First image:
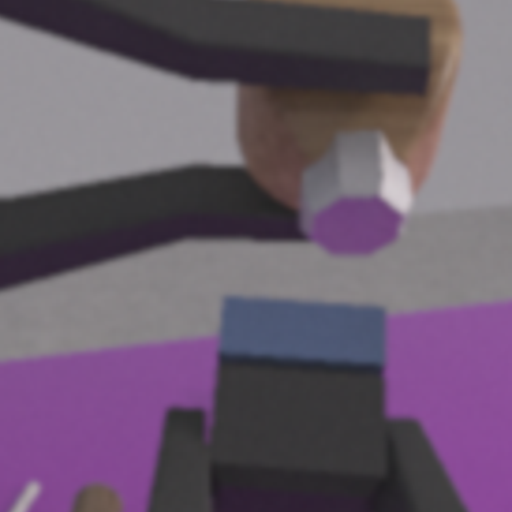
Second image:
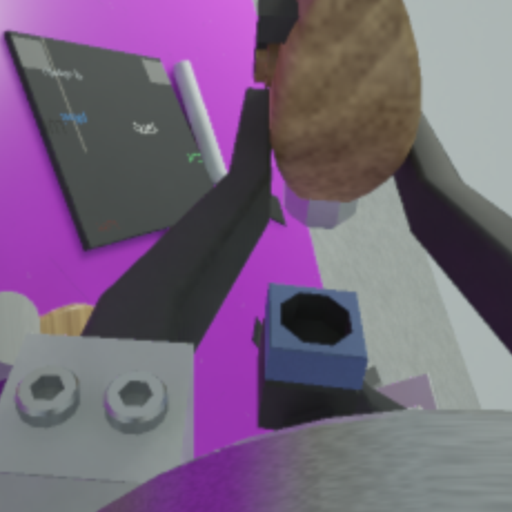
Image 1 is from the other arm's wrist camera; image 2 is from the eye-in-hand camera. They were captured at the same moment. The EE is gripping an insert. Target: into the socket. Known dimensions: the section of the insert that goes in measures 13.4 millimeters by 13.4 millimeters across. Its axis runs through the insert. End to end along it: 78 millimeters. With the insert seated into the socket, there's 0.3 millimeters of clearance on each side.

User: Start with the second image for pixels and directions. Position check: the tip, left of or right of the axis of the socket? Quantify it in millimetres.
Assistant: left, 3.5 mm

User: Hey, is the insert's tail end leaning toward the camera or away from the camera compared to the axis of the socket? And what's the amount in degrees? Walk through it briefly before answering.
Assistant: If it were straight, the insert would be seen about 56° from end-on
It's seen about 51° from end-on
Its tail end leans 56 - 51 = 5° toward the camera, so its tip points away from the camera
So: toward, 5°

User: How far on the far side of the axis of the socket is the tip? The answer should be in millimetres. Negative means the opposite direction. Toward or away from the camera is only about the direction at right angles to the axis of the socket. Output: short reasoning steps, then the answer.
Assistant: The second image: tip at (317, 208), socket at (315, 317)
The first image: tip at (356, 226), socket at (297, 346)
Let g be the gap along the axis, d the offset away from the second image's camera, and s the offset to the right in the second image
s ≈ -3.5 mm
In the second image it looks 19.9 mm out along the axis: 0.74 g + 0.68 d + 0.01 s = 19.9
In the first image it looks 6.8 mm across the axis (right is positive): 0.99 d - 0.12 s = 6.8
Solving: g = 21.0 mm, d = 6.4 mm
So: 6.4
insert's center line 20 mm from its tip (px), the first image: (346, 118)
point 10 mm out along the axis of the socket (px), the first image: (300, 280)
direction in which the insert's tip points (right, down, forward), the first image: [-0.04, 0.85, -0.52]
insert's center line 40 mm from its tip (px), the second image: (347, 18)
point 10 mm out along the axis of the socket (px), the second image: (323, 278)
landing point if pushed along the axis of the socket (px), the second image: (302, 292)
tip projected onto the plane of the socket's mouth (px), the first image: (352, 361)
